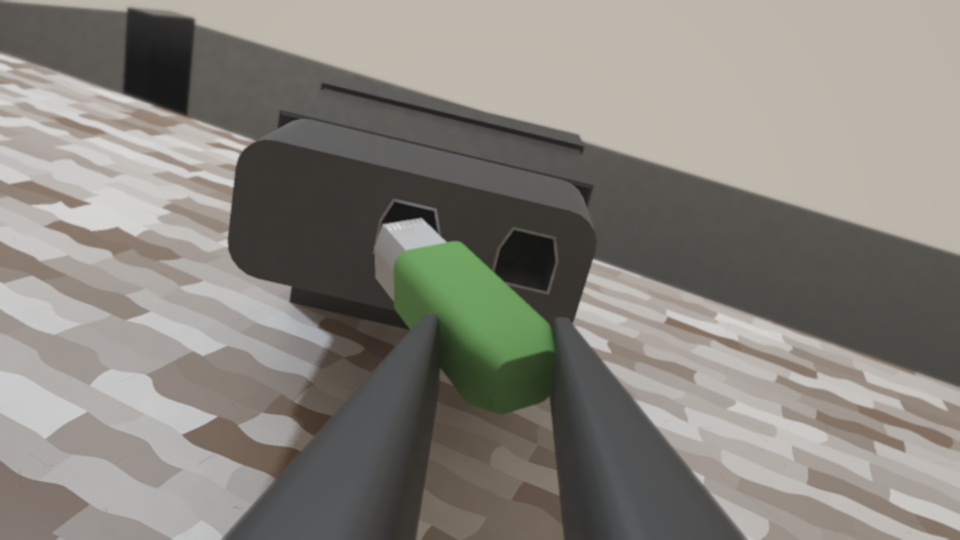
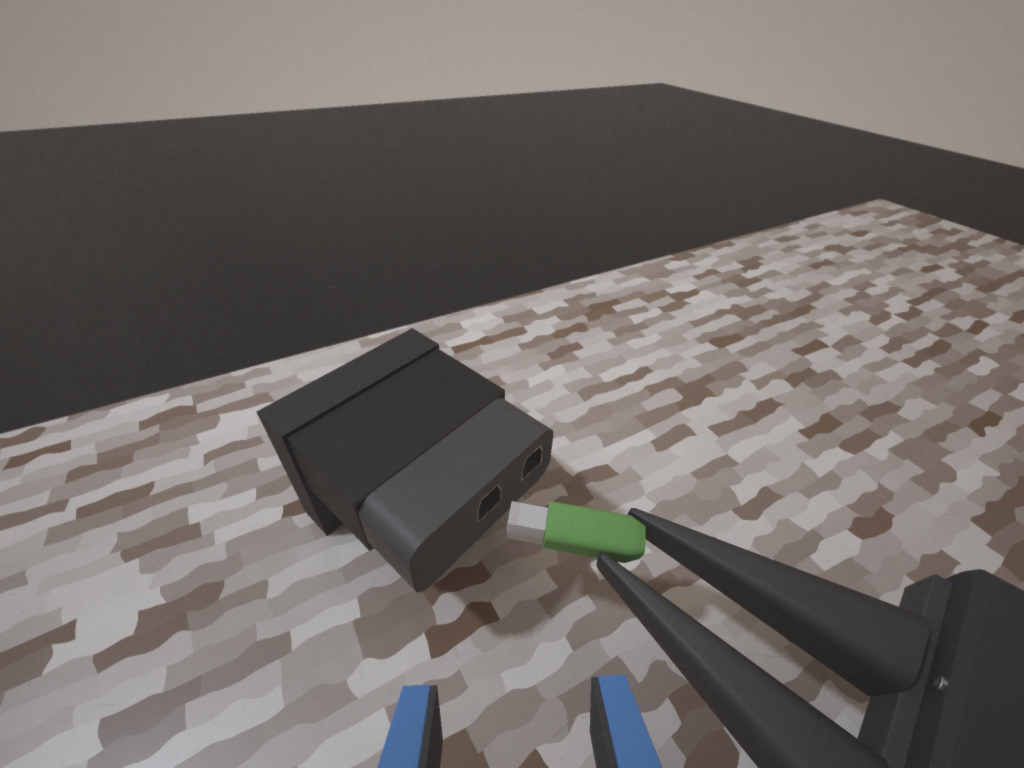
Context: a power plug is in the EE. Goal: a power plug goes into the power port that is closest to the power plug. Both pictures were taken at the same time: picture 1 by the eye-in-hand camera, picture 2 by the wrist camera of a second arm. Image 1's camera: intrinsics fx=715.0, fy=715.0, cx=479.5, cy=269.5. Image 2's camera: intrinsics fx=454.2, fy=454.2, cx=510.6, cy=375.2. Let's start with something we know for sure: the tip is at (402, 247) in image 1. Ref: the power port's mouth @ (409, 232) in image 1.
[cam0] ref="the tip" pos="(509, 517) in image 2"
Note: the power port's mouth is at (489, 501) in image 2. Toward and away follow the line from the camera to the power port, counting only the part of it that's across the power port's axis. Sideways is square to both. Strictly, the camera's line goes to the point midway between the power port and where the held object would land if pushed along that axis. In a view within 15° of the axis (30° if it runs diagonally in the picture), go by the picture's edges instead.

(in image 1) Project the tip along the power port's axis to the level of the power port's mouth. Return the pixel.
(409, 231)
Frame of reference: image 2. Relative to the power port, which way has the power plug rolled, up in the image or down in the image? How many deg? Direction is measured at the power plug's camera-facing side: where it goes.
down, 12 degrees
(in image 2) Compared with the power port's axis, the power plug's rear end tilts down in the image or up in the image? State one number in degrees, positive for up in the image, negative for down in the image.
+27
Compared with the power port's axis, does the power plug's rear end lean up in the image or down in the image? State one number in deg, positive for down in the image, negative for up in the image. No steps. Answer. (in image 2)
-27
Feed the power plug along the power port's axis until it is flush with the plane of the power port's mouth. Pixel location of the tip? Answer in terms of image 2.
(489, 501)
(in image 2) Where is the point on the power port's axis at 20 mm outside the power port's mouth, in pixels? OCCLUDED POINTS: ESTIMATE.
(523, 529)
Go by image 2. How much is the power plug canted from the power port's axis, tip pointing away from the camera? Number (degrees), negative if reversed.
-16
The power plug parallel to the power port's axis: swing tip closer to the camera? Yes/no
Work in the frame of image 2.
no
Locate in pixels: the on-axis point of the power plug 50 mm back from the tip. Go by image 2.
(625, 539)
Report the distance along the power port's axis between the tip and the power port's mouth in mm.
12 mm
